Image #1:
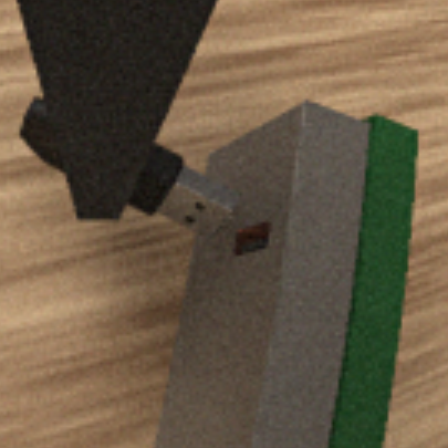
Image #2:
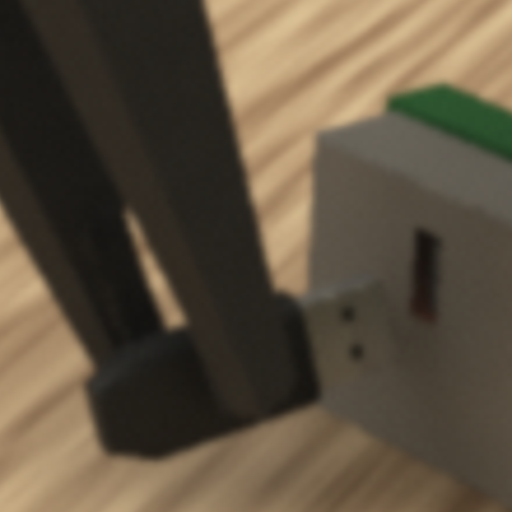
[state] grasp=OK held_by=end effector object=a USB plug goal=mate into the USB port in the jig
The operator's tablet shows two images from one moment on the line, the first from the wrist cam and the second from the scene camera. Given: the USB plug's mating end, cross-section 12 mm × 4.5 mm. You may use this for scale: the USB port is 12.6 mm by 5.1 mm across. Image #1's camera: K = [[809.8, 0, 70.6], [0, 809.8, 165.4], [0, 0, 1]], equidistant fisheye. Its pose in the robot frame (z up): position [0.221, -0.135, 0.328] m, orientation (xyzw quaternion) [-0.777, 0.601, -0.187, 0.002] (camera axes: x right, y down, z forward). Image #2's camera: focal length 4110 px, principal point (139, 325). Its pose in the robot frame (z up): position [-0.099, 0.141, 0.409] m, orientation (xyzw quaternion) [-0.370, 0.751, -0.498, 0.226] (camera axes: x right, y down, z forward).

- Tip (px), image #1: (225, 217)
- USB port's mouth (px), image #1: (251, 238)
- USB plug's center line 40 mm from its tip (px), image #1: (33, 120)
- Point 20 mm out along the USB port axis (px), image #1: (150, 209)
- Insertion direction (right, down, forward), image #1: [0.93, 0.28, 0.22]
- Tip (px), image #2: (383, 316)
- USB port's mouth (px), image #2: (425, 276)
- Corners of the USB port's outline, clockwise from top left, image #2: (415, 225), (441, 238), (435, 327), (409, 314)
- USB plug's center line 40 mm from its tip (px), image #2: (107, 415)
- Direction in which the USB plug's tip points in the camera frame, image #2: [0.90, -0.32, 0.30]
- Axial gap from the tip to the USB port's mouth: 2.8 mm
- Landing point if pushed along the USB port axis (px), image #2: (399, 311)
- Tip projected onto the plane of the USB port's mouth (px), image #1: (238, 221)
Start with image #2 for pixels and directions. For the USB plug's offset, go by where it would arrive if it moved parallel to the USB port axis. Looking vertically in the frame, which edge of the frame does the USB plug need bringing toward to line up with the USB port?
The top edge
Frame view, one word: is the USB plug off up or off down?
down
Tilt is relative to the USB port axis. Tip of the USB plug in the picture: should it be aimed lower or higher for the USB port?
lower
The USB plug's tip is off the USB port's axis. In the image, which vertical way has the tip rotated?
Up
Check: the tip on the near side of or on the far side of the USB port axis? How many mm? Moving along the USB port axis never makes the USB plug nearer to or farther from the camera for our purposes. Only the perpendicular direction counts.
Far side, 7.2 mm
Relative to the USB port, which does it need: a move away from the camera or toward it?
toward
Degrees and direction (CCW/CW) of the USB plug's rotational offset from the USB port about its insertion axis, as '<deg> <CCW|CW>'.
14 CCW
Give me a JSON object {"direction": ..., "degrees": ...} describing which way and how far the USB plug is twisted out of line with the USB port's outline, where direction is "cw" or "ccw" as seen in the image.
{"direction": "ccw", "degrees": 14}
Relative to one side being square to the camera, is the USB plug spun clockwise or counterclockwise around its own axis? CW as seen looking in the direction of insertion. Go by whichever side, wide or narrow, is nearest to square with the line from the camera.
Clockwise
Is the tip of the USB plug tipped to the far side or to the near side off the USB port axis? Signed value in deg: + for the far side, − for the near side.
-18
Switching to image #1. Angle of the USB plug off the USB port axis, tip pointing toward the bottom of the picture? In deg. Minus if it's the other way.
11
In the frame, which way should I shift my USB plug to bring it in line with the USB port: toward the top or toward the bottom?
bottom
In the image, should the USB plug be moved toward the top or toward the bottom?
Bottom
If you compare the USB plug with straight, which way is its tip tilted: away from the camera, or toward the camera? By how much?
Toward the camera, 15 degrees
